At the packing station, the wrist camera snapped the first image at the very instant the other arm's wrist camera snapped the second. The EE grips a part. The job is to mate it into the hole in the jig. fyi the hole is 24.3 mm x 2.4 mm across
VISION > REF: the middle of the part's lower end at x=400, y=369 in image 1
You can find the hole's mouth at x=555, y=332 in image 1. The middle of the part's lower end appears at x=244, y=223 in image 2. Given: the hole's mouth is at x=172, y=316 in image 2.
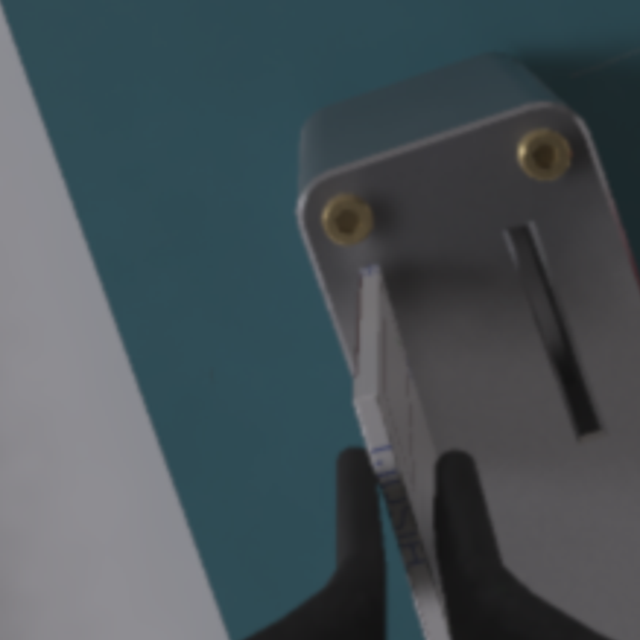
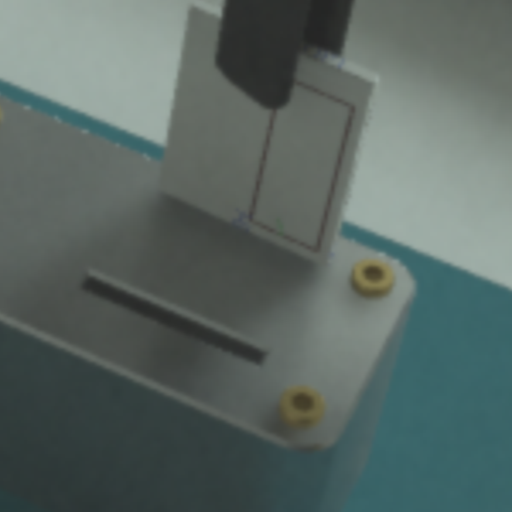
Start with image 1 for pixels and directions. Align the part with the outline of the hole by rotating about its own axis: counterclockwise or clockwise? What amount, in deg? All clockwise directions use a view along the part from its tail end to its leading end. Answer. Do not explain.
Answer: counterclockwise, 3°

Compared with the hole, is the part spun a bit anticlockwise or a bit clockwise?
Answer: clockwise

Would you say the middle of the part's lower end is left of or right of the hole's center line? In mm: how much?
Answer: left, 17 mm

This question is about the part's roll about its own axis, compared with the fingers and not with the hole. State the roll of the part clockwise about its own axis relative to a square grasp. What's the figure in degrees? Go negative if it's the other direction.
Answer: -17

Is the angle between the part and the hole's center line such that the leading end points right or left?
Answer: right

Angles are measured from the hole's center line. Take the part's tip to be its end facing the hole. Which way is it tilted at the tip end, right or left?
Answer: right
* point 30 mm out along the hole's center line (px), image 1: x=626, y=468
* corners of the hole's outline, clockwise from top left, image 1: x=508, y=233, x=529, y=226, x=602, y=432, x=581, y=439
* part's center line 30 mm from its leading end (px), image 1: x=405, y=519
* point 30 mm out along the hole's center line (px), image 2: x=198, y=155
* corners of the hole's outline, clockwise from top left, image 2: x=88, y=271, x=266, y=348, x=258, y=362, x=80, y=285
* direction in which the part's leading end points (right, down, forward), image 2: [-0.05, 0.69, 0.72]
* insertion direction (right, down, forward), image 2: [-0.02, 0.66, 0.75]
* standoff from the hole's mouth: 1 mm
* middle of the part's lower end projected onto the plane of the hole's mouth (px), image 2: x=243, y=228
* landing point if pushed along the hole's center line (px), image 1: x=399, y=365
